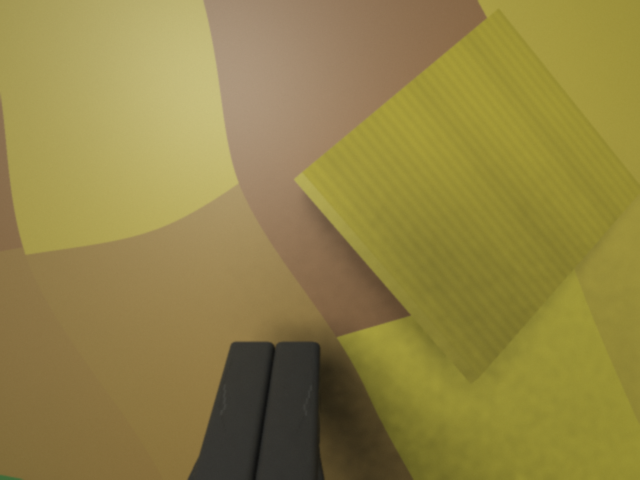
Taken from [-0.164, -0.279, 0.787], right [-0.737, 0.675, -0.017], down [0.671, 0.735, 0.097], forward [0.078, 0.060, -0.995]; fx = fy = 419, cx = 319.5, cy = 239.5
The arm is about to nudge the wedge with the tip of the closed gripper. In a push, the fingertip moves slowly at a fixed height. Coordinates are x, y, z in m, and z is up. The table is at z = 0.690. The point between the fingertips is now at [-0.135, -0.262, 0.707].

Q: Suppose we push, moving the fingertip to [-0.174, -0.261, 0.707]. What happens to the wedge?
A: It slides along with almost no turn.
